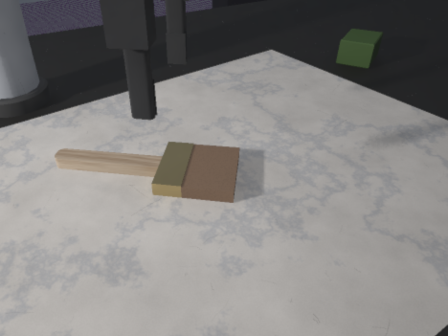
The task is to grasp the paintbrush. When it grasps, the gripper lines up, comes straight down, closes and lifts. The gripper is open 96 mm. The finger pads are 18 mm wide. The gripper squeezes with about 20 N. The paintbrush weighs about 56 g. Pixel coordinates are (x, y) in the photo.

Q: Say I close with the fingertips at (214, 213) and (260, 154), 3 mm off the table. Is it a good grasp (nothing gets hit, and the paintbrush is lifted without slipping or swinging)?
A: No
